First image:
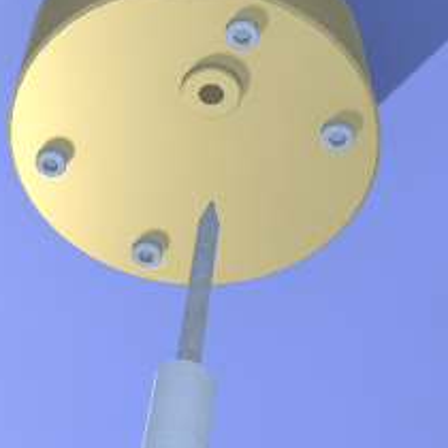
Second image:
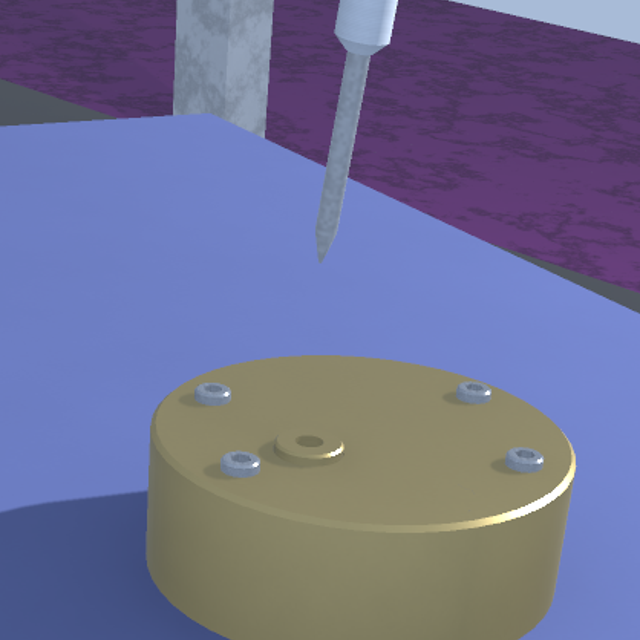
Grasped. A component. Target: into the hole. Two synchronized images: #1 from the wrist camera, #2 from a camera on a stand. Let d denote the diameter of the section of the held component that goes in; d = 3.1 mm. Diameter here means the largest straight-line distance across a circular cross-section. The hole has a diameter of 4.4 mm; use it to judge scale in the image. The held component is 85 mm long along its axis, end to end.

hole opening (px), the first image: (211, 94)
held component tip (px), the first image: (212, 201)
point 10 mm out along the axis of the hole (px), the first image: (211, 131)
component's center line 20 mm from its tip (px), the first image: (196, 307)
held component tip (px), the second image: (320, 262)
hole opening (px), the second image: (309, 441)
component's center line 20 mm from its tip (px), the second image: (345, 123)
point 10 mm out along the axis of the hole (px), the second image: (314, 379)
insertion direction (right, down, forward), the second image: [-0.08, 0.88, 0.47]
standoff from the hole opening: 28.0 mm
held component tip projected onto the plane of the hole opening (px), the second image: (304, 443)
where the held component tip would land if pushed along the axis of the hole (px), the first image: (211, 88)

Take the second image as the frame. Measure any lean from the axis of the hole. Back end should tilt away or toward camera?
away

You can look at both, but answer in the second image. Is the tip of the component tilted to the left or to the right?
The tip is tilted to the left.

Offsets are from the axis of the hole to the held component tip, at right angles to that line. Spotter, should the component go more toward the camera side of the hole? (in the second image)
No
